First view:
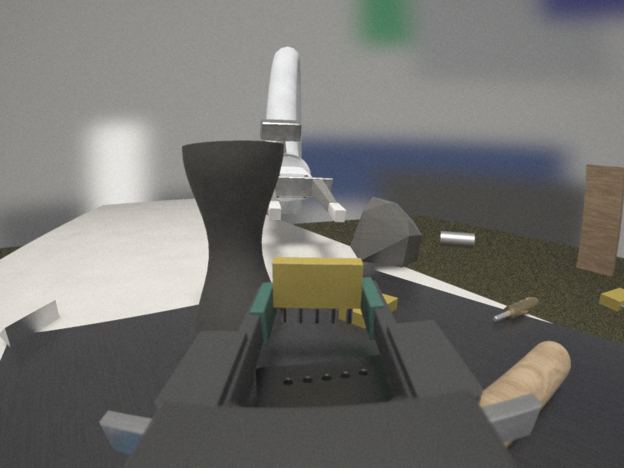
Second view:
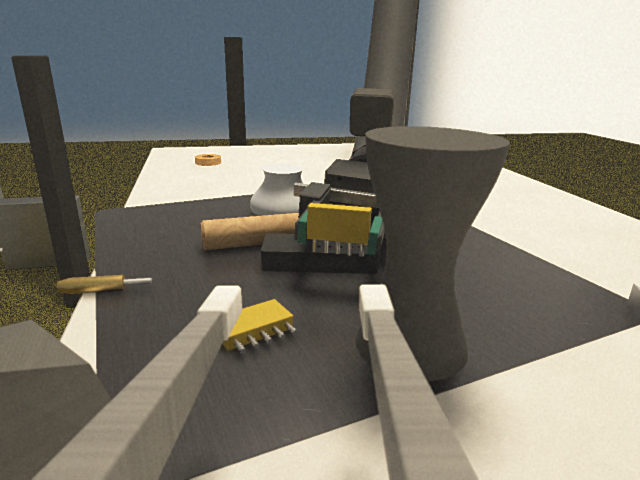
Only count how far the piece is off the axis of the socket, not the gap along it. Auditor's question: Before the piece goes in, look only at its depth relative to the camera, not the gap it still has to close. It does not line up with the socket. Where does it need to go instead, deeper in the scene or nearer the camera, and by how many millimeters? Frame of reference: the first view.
Nearer the camera, 34 mm

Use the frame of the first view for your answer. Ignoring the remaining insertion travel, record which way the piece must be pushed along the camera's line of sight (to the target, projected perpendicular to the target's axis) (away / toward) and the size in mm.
Toward, 34 mm

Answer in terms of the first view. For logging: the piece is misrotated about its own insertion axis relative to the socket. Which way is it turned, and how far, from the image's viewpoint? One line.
clockwise 12 degrees

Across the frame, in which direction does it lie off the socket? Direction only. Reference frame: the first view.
left

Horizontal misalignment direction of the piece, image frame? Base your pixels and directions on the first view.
left

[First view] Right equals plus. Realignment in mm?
5 mm

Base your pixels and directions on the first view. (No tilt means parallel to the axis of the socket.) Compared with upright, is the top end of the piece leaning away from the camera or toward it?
toward

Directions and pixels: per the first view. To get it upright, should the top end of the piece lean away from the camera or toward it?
away
